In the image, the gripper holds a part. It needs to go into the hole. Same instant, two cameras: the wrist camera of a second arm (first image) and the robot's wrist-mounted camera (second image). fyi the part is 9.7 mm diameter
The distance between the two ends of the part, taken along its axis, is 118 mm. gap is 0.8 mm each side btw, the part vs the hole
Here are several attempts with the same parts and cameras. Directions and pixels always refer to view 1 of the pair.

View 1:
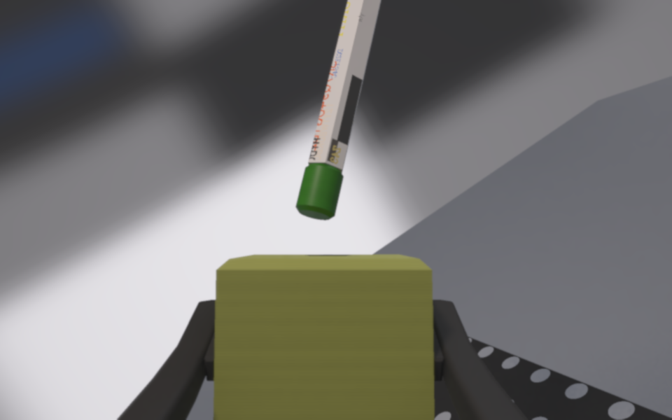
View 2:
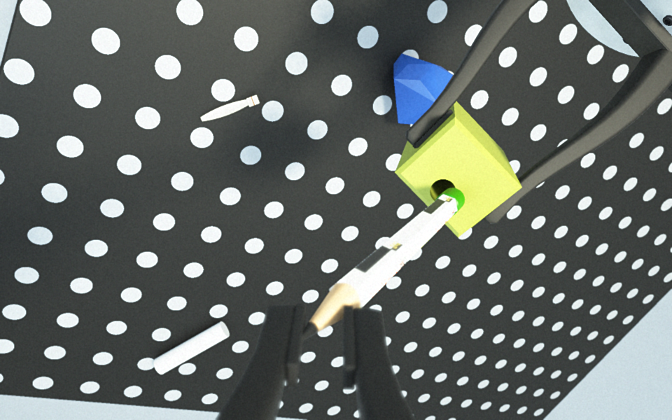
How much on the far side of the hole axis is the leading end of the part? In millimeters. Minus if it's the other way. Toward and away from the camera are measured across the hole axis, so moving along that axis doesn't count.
-3.1

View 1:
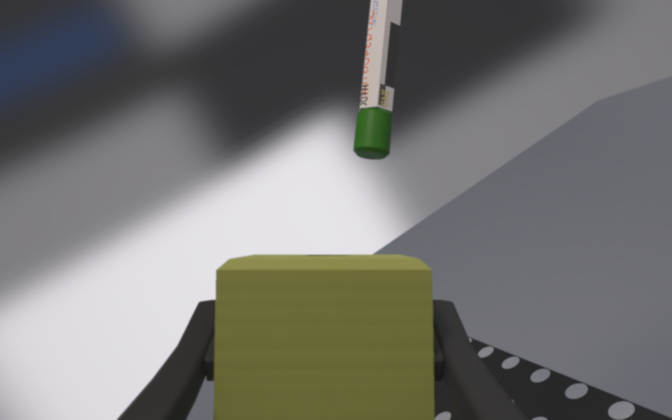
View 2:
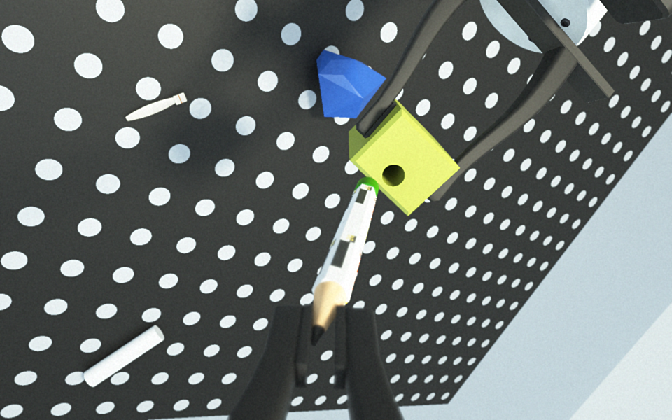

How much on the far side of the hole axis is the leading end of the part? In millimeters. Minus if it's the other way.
+8.4

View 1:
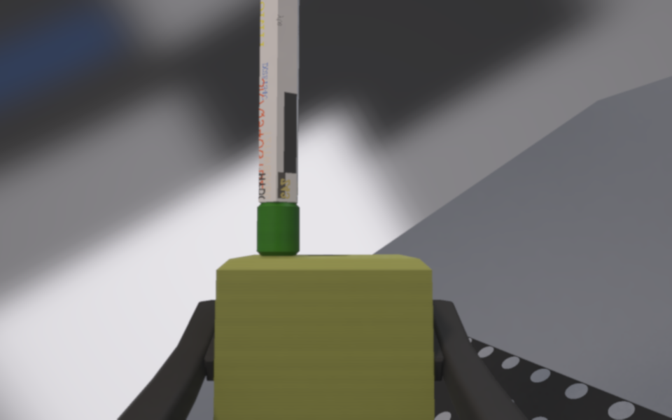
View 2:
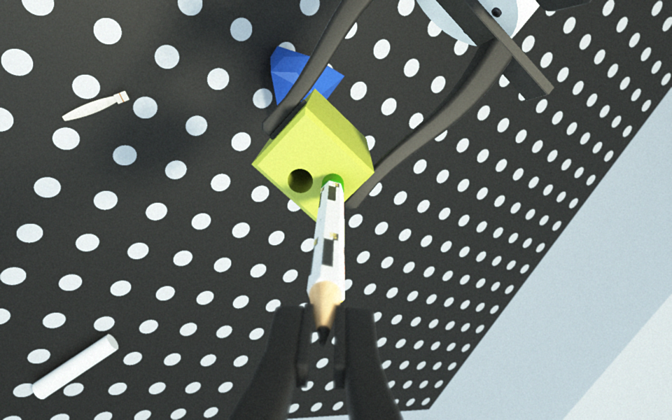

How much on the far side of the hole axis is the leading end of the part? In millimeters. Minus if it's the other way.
-8.5
